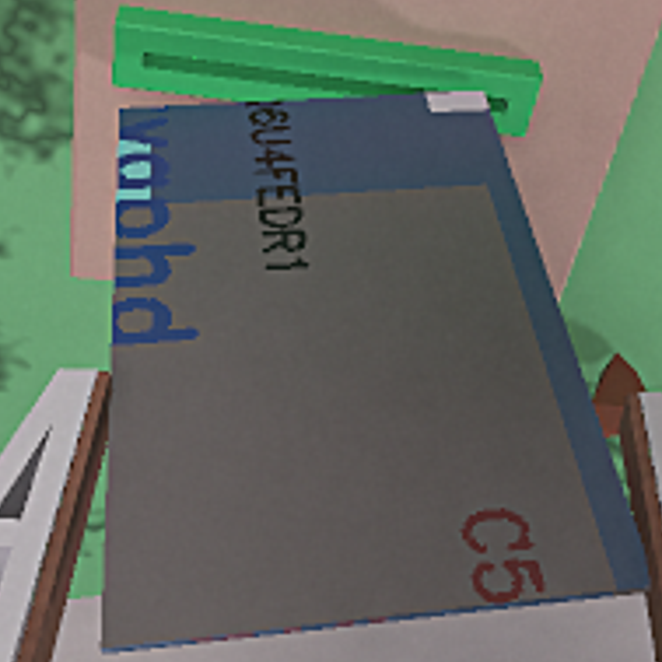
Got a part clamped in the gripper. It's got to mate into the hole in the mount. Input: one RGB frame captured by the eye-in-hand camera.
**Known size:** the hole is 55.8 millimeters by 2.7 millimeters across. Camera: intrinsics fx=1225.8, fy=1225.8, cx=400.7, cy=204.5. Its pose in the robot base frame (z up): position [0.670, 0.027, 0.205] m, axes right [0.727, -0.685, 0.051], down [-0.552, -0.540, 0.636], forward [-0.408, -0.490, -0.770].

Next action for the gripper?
Tilt the part's back end 6° left, pivoting on its tip. Turn it 8° clockwise, as seen from its back end. Shift the part 0.004 m right. Then guide it straight in.

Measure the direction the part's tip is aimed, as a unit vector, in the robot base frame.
[-0.06, 0.08, -0.99]

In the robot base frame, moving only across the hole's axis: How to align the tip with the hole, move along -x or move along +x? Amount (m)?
+x, 0.003 m

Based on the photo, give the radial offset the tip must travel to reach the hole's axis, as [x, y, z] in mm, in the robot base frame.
[2.7, -2.4, 0.0]
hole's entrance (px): (329, 83)
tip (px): (305, 100)
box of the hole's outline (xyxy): [142, 52, 509, 113]
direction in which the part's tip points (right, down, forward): [-0.15, -0.64, 0.75]
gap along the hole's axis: 0.004 m
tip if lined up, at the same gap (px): (329, 99)
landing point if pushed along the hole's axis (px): (305, 84)
